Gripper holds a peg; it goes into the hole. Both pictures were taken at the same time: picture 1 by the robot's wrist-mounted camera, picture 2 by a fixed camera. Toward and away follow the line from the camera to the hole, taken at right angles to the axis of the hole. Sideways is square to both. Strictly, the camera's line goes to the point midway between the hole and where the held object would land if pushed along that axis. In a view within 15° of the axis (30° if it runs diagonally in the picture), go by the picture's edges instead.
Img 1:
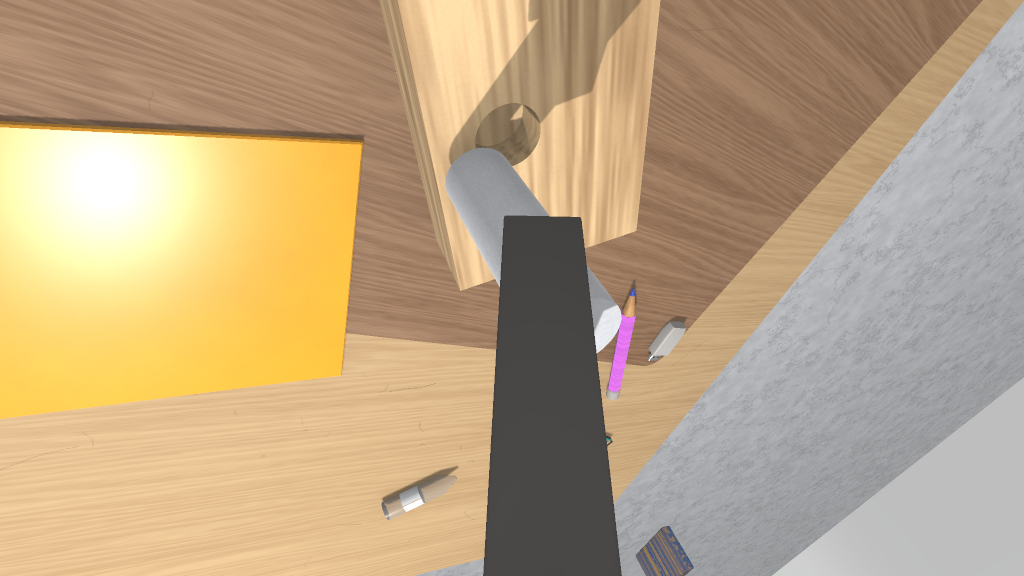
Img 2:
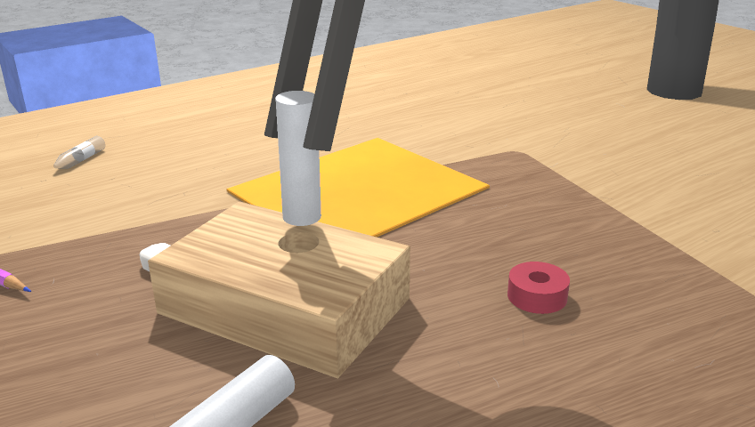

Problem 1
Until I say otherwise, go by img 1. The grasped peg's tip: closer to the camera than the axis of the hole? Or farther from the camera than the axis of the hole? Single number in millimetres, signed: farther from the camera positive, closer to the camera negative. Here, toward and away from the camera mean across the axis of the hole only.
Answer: 0.5
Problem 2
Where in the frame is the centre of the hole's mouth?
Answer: [508, 136]
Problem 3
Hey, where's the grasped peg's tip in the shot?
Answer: [478, 179]
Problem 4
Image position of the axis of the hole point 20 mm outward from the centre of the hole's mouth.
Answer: [534, 170]
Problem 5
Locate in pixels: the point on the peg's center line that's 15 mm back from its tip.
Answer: [496, 206]
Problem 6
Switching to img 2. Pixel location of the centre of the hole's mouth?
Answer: [298, 242]
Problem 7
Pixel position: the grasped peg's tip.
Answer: [302, 216]
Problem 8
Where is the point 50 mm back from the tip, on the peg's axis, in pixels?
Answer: [298, 130]
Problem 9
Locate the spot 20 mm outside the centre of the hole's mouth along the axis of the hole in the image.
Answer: [296, 208]
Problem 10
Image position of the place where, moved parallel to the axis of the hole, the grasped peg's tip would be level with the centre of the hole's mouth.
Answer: [302, 228]
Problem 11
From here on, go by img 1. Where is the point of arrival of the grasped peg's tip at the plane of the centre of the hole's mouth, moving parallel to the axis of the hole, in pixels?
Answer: [470, 166]
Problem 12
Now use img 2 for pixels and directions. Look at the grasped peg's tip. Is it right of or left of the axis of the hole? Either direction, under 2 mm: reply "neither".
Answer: Right
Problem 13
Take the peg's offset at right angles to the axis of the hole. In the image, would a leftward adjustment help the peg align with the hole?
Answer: Yes
